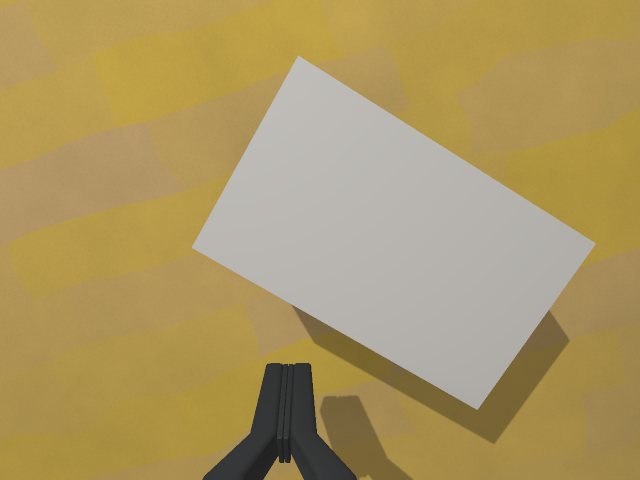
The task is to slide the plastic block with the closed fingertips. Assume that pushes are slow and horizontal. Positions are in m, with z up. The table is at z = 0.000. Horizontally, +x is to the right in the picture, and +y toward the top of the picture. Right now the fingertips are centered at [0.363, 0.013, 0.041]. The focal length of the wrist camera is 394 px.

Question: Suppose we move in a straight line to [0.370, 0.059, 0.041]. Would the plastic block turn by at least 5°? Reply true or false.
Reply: true

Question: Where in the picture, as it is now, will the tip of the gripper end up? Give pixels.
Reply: [308, 243]

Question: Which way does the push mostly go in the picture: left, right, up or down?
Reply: up

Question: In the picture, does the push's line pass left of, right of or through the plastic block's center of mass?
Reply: Left of it

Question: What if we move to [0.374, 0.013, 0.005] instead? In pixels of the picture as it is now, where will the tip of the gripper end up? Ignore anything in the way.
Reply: [319, 334]

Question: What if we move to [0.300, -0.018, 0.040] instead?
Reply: [113, 455]

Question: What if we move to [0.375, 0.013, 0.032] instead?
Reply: [324, 363]

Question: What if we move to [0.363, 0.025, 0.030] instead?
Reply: [291, 328]

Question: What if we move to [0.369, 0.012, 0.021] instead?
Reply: [307, 353]

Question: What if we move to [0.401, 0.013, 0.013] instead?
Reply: [385, 342]
